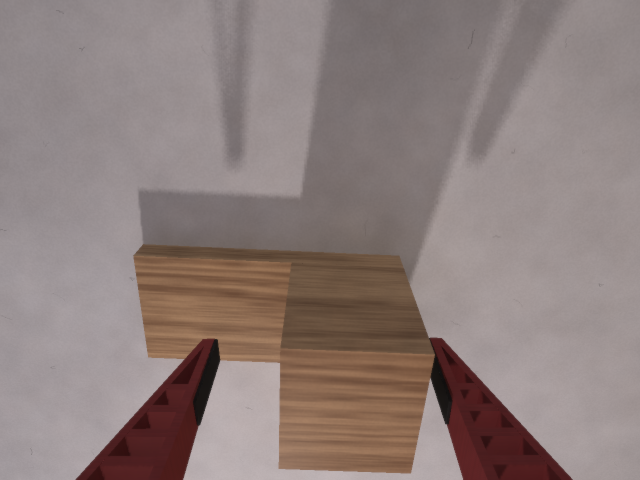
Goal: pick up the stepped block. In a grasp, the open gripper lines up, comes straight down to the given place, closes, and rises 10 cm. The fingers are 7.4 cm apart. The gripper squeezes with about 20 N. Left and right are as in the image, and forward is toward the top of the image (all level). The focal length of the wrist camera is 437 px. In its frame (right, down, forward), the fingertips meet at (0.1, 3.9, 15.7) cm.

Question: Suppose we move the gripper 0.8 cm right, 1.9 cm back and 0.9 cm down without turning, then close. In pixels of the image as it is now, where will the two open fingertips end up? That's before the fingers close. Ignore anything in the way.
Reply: (248, 372) and (434, 371)

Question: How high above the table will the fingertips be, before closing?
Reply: 1.9 cm

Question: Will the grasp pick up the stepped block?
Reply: Yes
